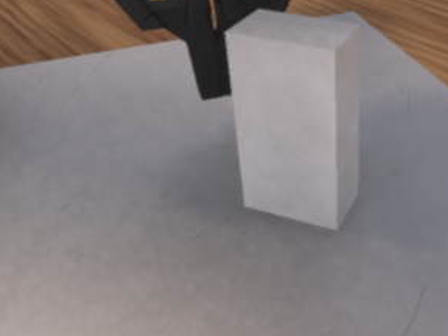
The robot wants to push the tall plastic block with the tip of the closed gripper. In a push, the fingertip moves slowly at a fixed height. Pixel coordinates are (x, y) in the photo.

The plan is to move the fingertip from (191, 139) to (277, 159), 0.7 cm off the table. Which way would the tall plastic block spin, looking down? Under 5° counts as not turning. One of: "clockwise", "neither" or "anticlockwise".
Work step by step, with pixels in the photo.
In the photo, it goes mostly right.
The center of mass is at (298, 121). Projected to the push's height, it's at (301, 182).
The push's line passes above the center of mass.
Pushing right, above the center of mass, turns it clockwise.
Answer: clockwise
